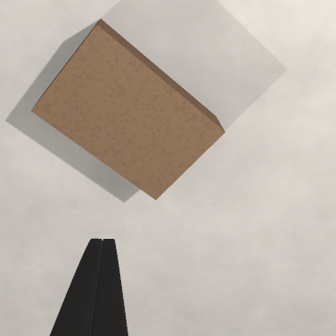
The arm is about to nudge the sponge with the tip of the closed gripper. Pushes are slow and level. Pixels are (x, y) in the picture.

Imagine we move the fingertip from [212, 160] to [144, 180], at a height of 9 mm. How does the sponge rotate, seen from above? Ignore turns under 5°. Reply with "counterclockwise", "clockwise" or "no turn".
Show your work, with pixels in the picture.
In the picture, it goes mostly left.
The center of mass is at [129, 113].
The push's line passes below the center of mass.
Pushing left, below the center of mass, turns it clockwise.
Answer: clockwise
